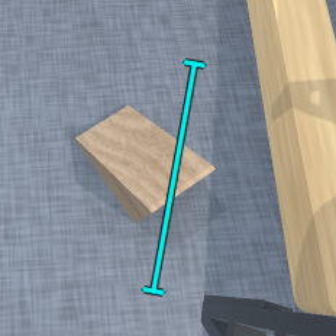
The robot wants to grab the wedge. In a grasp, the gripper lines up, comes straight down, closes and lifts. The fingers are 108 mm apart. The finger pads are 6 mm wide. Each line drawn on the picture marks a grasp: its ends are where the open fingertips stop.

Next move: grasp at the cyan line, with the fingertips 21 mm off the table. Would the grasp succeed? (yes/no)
no
